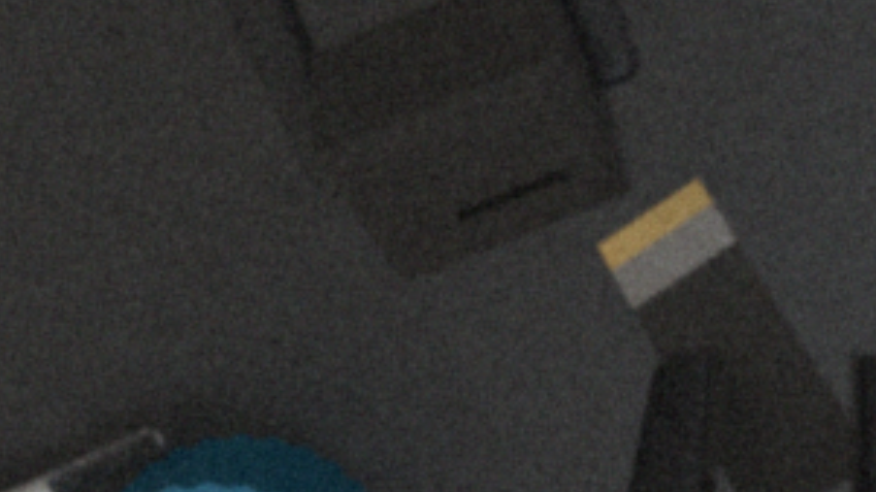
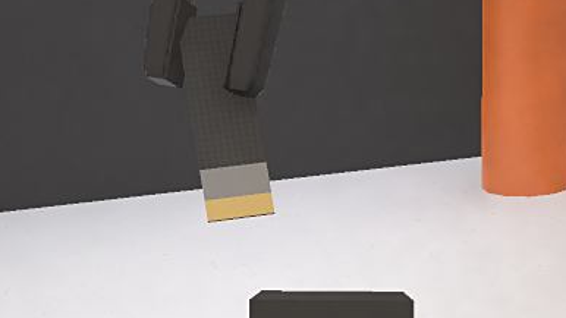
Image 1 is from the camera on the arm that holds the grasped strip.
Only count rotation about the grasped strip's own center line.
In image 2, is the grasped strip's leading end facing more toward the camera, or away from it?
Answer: toward
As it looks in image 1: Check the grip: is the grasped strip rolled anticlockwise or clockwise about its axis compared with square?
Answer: anticlockwise
